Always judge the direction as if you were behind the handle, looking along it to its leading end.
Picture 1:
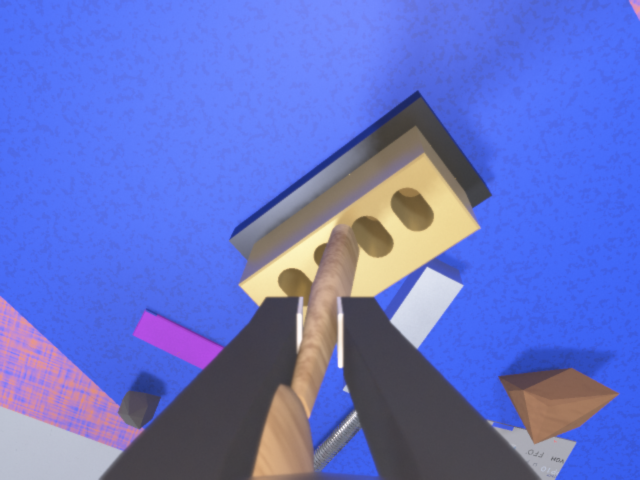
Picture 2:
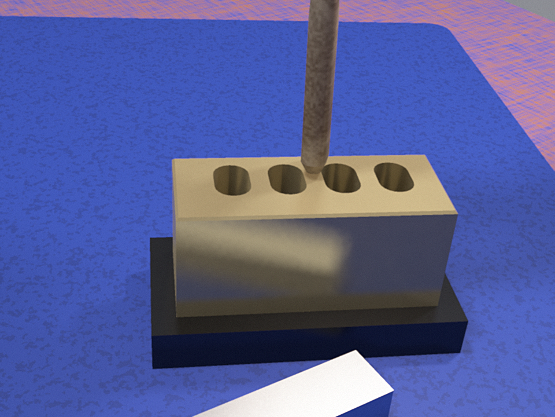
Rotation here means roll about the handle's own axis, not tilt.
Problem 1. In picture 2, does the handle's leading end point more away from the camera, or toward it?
away
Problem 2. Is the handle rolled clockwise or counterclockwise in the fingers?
counterclockwise
